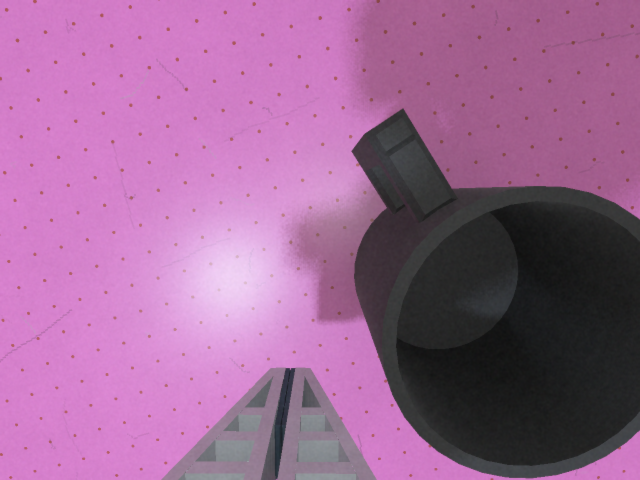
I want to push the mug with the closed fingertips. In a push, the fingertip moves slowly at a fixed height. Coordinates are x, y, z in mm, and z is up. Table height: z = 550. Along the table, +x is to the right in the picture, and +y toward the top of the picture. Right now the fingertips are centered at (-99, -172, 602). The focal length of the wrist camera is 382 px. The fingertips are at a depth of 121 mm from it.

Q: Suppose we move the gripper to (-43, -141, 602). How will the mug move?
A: It slides along with almost no turn.

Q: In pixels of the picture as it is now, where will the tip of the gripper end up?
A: (475, 294)

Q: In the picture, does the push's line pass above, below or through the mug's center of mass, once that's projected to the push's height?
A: Through it

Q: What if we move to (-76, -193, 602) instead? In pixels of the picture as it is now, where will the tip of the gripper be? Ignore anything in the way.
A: (362, 449)

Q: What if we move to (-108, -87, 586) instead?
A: (267, 121)

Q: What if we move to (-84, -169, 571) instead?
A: (336, 342)
